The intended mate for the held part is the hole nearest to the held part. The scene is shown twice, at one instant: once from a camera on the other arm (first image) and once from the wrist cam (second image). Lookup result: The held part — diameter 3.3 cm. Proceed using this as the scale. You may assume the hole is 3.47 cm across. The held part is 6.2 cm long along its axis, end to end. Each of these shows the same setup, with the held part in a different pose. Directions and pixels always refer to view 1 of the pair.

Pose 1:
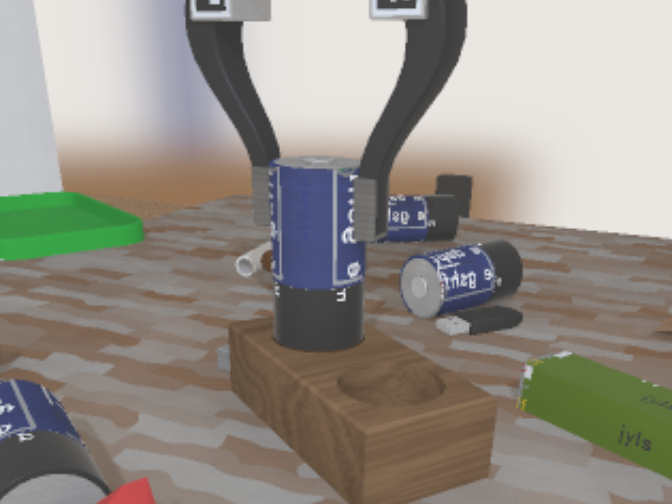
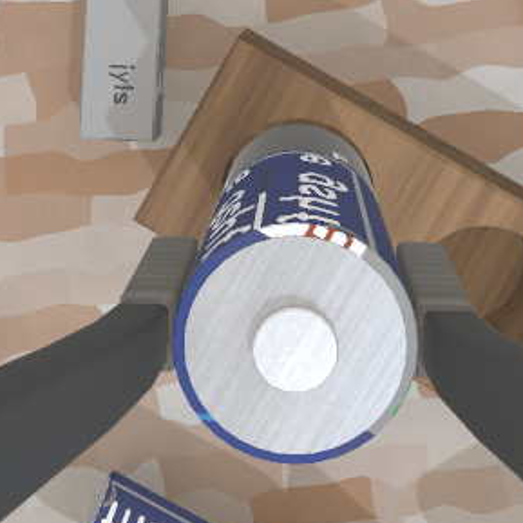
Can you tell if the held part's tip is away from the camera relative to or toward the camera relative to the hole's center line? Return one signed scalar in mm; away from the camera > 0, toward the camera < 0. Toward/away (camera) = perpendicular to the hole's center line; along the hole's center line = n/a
-0.5
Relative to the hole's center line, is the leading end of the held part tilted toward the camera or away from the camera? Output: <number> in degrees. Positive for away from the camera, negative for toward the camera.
0
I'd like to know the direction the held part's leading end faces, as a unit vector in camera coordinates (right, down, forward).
[-0.02, 0.89, 0.46]

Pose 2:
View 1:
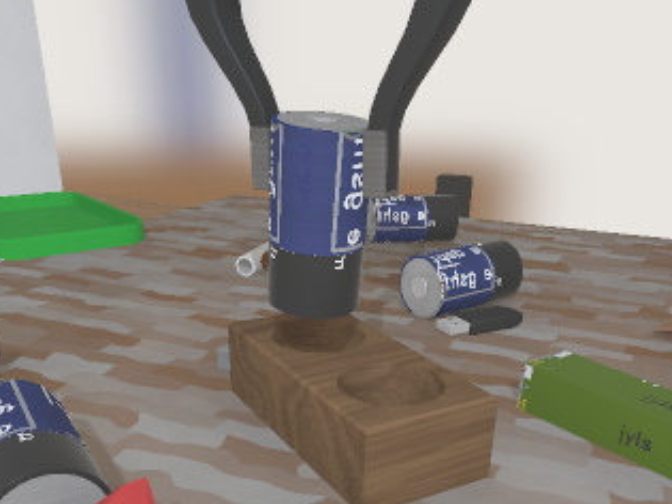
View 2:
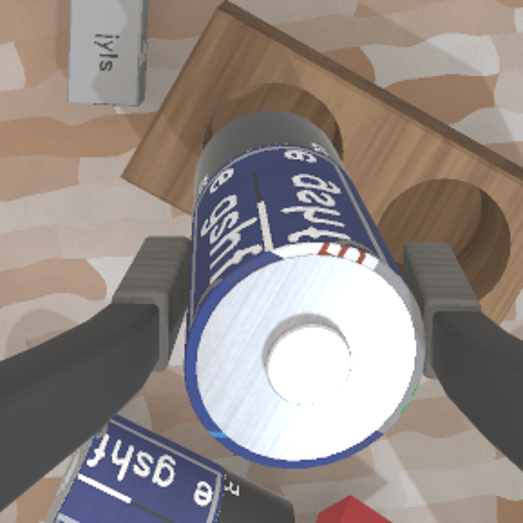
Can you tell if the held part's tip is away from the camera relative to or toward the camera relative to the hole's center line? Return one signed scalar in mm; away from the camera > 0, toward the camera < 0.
-1.4
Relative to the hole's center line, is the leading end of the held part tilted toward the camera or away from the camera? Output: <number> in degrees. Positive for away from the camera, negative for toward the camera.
5
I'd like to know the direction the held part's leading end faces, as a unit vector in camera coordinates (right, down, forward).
[-0.08, 0.84, 0.54]

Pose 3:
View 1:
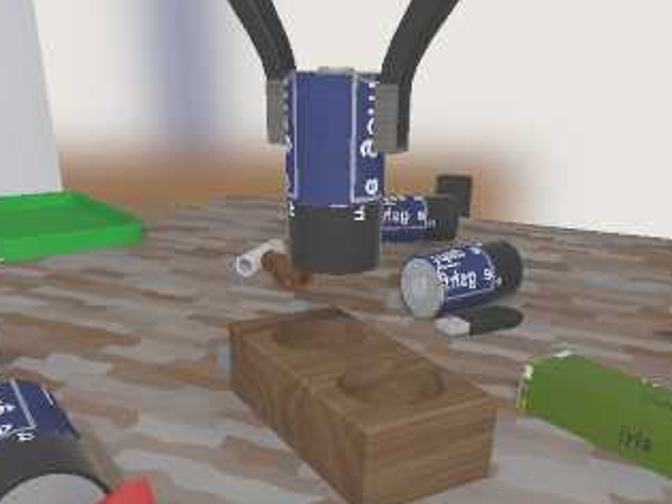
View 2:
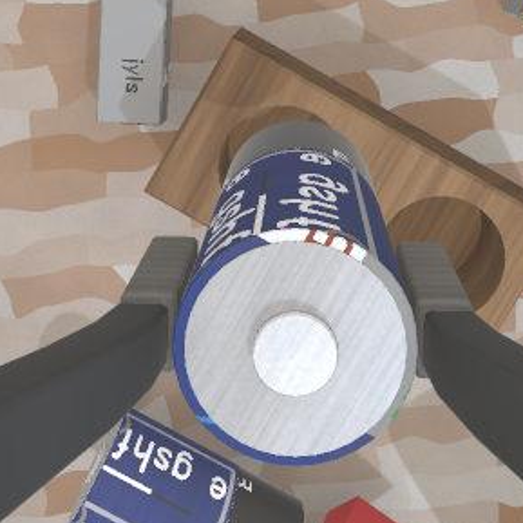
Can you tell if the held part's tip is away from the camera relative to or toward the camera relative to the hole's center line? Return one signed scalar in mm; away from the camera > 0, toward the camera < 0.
0.8
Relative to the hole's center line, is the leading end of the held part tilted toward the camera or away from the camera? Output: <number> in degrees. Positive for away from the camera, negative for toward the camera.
0
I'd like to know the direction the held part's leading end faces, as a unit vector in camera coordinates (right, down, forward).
[-0.02, 0.89, 0.46]

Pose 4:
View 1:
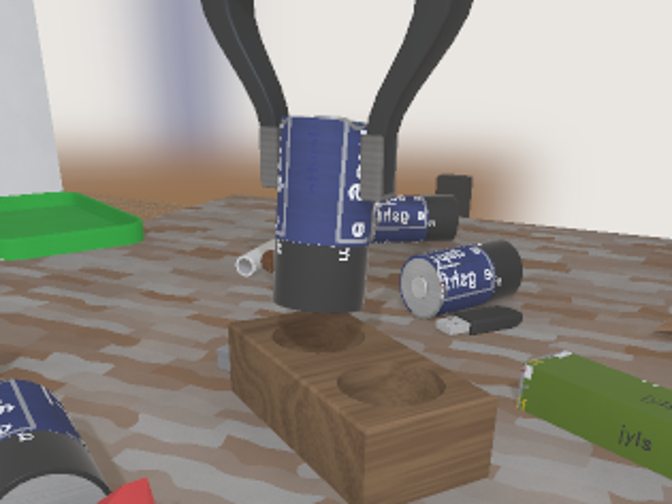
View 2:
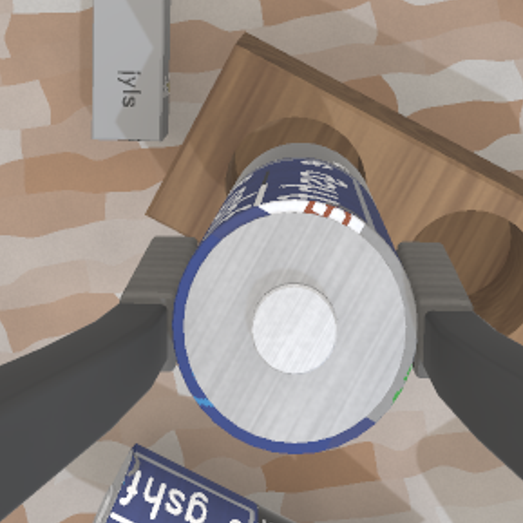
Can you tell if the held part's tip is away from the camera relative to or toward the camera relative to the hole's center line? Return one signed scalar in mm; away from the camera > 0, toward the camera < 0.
-2.7
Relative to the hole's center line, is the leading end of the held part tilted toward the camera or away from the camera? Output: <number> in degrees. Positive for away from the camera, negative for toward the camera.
-7
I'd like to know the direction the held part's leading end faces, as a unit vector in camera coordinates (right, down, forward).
[-0.08, 0.94, 0.34]

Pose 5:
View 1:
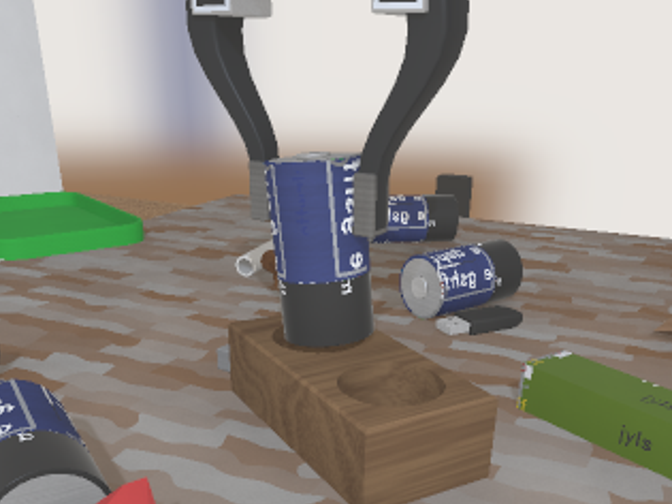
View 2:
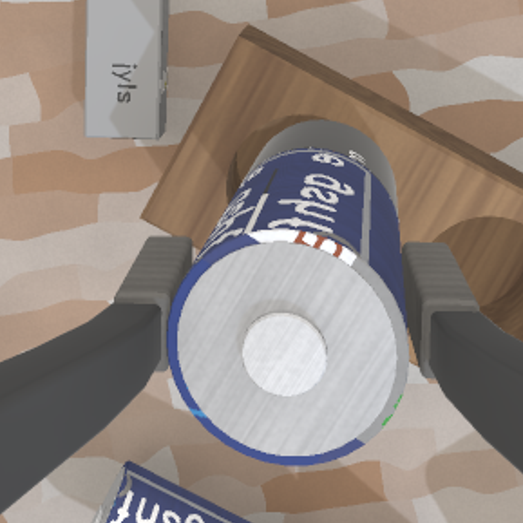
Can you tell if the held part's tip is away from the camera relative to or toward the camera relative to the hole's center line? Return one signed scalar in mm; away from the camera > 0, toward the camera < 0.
-2.4
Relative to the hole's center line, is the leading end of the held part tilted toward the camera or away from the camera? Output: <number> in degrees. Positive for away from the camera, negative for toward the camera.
-3
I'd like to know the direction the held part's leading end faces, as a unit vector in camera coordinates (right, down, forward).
[0.08, 0.91, 0.41]

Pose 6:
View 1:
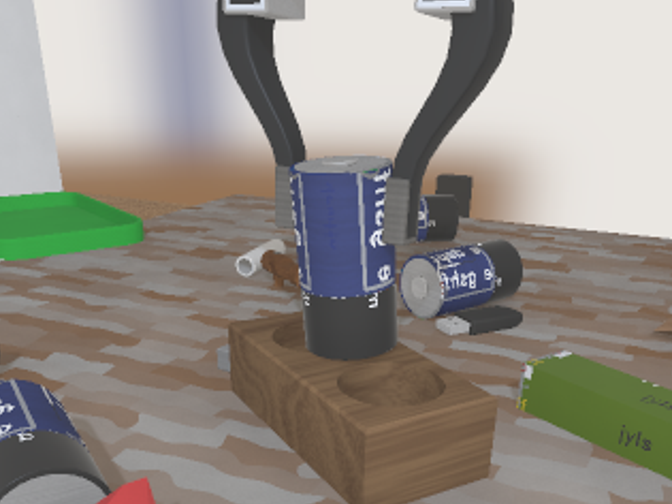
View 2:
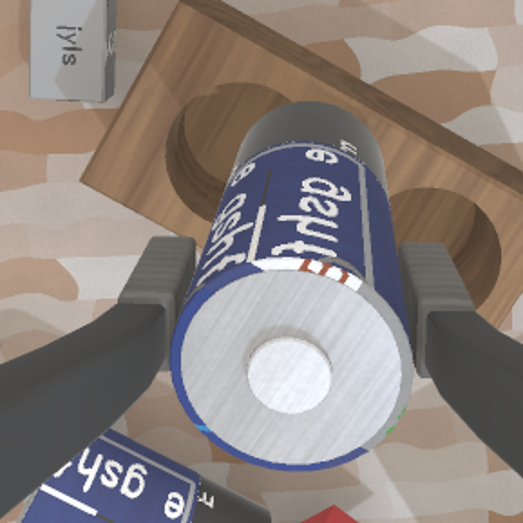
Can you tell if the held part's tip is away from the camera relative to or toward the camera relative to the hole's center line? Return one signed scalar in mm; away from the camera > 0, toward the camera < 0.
-10.1
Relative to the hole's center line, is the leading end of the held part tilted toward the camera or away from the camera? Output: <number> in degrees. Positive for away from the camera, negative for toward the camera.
2
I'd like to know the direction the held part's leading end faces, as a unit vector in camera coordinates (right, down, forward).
[0.06, 0.87, 0.49]
